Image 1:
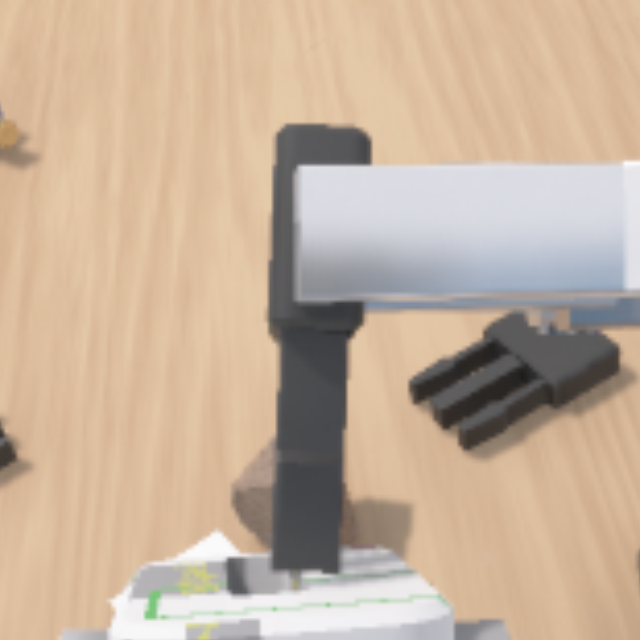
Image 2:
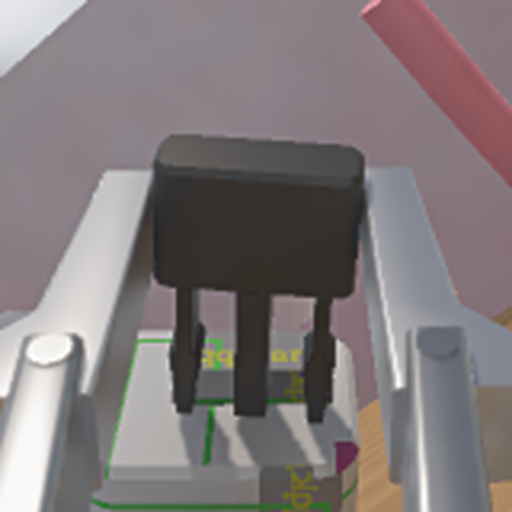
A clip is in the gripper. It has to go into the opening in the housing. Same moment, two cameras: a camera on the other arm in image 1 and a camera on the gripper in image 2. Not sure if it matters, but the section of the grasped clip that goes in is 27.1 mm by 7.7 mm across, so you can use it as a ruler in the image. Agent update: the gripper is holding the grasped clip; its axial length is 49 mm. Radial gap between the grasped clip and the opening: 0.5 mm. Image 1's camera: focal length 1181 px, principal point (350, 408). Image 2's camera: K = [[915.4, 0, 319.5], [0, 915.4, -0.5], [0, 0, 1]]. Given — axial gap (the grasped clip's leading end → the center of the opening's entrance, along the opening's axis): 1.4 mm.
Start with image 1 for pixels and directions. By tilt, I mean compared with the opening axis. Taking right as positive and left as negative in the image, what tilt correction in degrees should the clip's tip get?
5°
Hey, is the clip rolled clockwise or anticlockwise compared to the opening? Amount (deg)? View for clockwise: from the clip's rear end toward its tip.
clockwise, 4°
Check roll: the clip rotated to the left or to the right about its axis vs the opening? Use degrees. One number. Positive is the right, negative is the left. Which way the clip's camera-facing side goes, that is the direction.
-4
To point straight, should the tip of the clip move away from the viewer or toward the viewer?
away
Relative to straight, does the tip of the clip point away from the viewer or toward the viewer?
toward
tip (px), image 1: (303, 559)
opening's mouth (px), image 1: (263, 573)
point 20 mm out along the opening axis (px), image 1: (254, 406)
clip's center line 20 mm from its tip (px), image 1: (310, 392)
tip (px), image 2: (251, 400)
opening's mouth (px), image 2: (253, 387)
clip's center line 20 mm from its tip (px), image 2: (254, 307)
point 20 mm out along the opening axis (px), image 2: (253, 288)
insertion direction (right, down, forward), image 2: [-0.02, 0.95, 0.30]
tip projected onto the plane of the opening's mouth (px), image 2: (251, 407)
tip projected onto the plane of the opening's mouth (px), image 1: (303, 570)
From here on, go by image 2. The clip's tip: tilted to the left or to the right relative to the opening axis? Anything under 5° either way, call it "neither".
neither
